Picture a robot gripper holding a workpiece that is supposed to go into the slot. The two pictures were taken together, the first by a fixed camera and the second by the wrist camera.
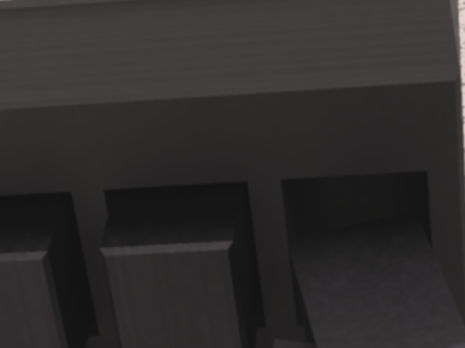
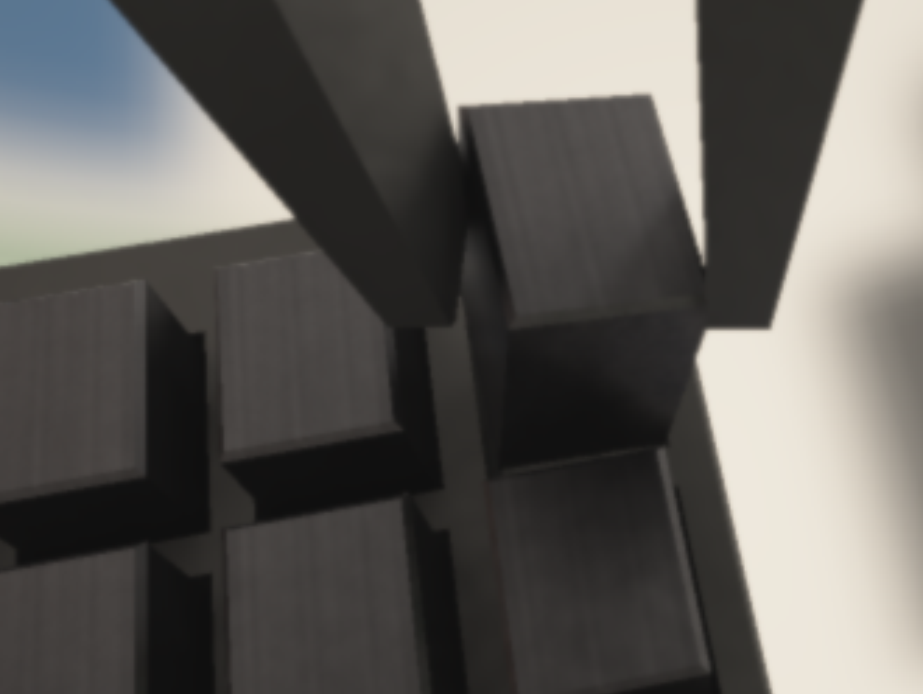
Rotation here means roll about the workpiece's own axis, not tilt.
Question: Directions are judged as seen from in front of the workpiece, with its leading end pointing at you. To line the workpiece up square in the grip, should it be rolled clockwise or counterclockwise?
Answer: counterclockwise
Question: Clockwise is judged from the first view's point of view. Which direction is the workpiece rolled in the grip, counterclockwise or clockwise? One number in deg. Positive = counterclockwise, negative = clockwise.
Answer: 16
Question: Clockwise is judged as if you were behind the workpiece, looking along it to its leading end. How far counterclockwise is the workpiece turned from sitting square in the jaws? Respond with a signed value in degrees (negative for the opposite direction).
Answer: 16
